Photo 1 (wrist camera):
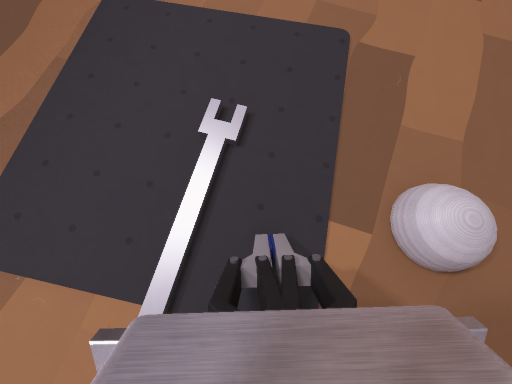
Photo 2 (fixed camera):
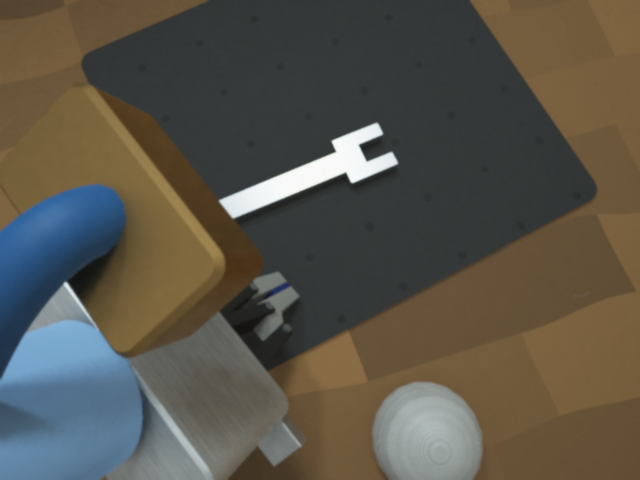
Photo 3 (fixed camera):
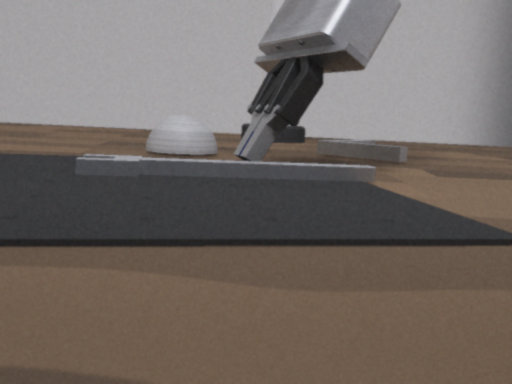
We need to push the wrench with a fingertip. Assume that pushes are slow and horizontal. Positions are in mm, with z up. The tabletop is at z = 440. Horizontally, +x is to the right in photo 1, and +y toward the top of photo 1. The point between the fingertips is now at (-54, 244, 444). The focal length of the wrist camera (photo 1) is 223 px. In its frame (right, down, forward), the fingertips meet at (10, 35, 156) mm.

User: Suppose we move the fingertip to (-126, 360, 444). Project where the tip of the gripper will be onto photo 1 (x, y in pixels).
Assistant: (182, 102)

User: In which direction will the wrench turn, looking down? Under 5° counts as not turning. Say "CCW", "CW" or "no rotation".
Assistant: CCW

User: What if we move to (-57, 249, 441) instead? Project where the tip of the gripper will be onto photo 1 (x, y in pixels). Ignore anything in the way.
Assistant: (264, 234)

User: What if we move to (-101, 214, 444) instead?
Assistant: (199, 288)
